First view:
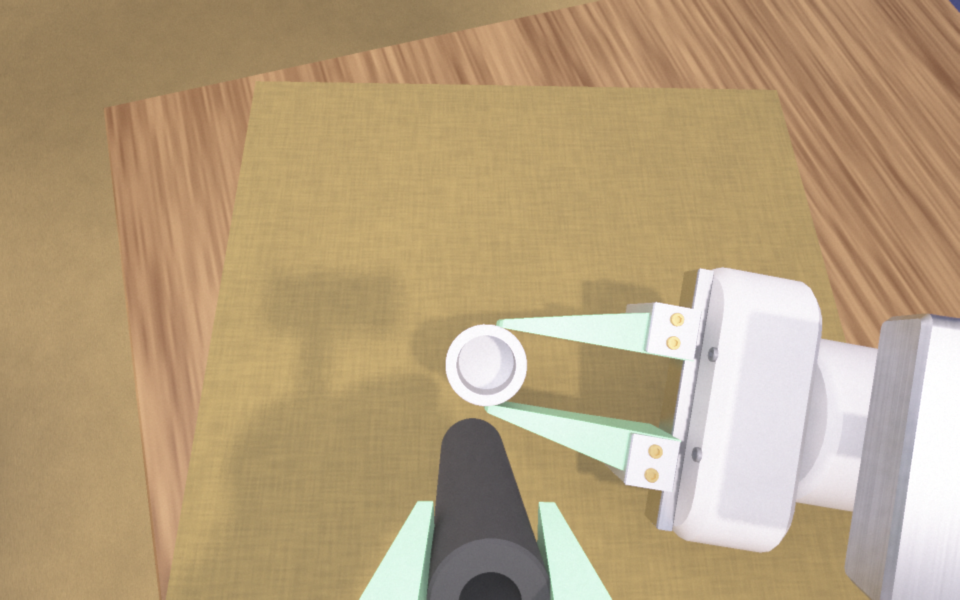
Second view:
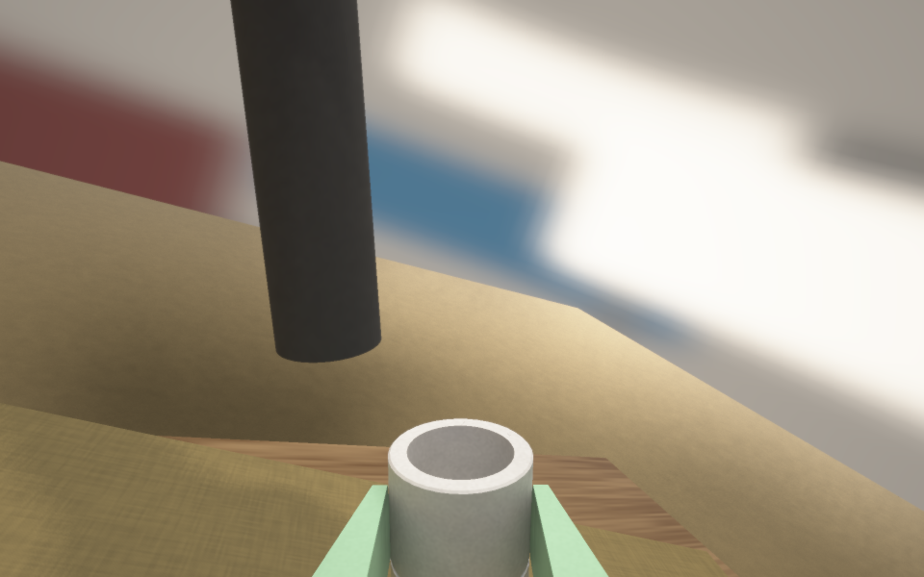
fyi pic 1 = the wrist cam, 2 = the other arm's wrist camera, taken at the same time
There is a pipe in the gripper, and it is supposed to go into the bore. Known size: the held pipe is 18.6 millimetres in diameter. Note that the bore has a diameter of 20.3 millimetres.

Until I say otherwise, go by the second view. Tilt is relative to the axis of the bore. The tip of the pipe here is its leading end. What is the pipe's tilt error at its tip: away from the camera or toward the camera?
The tip is off by 3° away from the camera.

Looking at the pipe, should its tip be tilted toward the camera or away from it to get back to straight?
toward

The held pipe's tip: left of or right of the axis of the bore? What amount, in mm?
Left, 24 mm

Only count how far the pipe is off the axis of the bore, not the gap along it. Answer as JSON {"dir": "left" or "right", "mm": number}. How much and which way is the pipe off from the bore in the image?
{"dir": "left", "mm": 24}

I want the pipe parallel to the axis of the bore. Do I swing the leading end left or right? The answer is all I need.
Left

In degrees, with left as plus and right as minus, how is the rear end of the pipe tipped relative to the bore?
+2°
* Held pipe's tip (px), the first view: (472, 449)
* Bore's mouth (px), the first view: (486, 365)
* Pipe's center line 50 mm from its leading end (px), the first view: (479, 512)
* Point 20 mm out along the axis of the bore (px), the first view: (486, 369)
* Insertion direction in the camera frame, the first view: [0.01, 0.05, 1.00]
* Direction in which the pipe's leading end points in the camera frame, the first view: [-0.04, 0.00, 1.00]
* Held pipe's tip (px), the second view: (329, 342)
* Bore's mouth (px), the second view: (460, 450)
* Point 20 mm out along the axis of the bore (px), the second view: (461, 349)
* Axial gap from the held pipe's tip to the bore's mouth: 21 mm
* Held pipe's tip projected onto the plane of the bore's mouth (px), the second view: (334, 449)
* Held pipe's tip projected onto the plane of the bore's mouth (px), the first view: (473, 435)

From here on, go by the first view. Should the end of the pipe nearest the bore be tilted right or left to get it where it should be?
right
